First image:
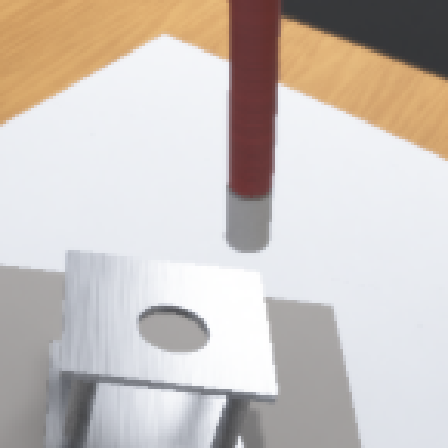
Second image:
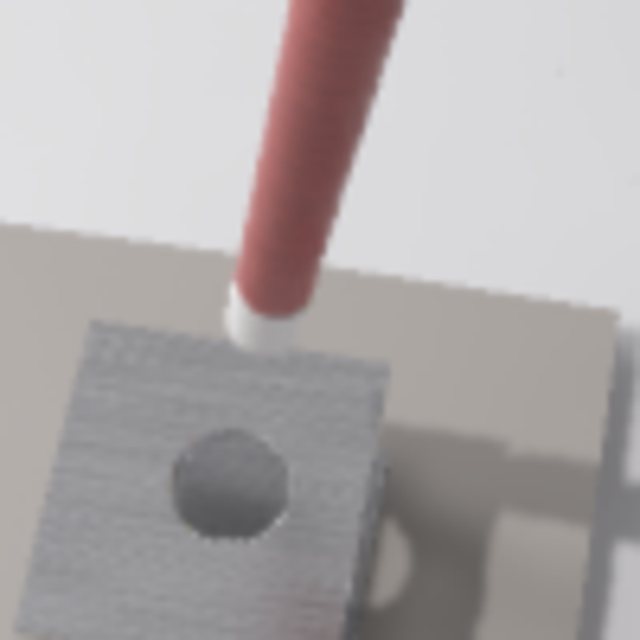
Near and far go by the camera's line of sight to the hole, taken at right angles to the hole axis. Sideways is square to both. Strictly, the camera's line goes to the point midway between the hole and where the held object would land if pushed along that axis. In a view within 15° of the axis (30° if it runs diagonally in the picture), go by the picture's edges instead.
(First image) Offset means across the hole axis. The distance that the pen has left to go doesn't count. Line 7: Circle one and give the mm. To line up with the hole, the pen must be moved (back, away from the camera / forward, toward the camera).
Back, away from the camera, 1 mm
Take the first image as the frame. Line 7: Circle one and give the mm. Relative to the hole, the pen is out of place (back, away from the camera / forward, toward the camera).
Forward, toward the camera, 1 mm
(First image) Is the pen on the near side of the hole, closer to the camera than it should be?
Yes
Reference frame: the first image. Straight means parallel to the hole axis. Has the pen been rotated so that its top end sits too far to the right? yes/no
no
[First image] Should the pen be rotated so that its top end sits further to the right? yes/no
yes
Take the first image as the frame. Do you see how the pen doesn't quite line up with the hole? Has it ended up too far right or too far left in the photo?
It's ended up too far right.
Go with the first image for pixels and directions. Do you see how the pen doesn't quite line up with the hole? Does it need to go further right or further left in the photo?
It needs to go further left.
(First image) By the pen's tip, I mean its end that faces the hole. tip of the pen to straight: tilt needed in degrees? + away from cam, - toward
-11°
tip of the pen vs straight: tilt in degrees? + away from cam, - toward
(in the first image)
+11°
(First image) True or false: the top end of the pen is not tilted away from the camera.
True
